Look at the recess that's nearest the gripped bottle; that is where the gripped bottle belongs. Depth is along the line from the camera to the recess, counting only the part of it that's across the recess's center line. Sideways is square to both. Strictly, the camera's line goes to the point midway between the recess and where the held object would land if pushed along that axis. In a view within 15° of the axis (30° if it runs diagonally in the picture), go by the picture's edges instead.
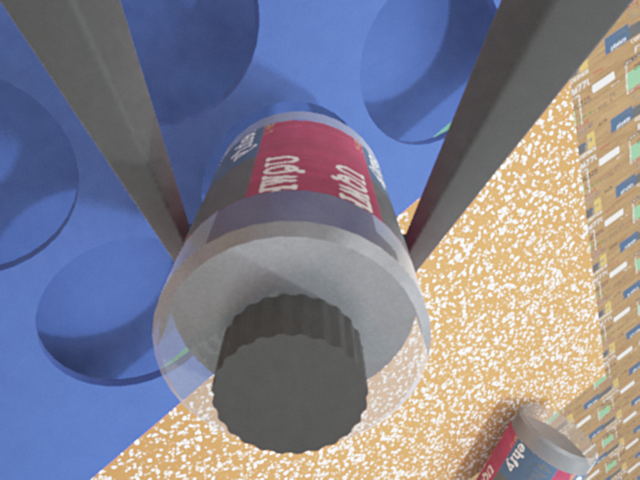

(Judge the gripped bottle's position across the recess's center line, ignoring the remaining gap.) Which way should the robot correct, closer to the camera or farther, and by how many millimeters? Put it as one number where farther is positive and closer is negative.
+1.8 mm
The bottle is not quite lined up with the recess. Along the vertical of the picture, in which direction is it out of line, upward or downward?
Upward
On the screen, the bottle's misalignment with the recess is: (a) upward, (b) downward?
(a) upward
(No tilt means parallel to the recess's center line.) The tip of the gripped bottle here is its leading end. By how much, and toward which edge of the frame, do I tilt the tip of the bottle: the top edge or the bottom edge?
17° toward the bottom edge
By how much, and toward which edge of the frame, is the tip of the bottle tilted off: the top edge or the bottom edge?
17° toward the top edge
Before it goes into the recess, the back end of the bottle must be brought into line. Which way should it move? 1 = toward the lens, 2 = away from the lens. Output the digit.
2
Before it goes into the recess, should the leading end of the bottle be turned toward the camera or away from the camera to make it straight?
toward
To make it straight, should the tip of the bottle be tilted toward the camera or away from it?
The tip should be tilted 18° toward the camera.
